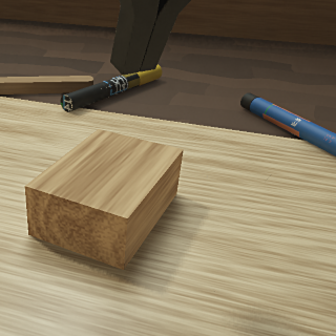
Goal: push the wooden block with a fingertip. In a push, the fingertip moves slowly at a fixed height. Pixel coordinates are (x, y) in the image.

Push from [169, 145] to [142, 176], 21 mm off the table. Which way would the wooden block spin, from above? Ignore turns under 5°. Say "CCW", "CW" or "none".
CW
